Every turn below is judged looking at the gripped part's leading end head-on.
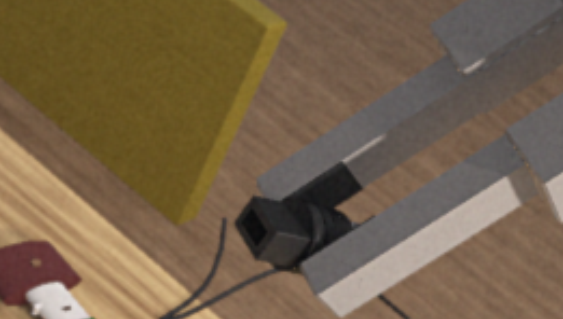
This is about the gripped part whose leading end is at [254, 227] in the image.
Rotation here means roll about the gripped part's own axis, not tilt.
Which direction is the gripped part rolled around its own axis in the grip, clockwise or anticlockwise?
Anticlockwise
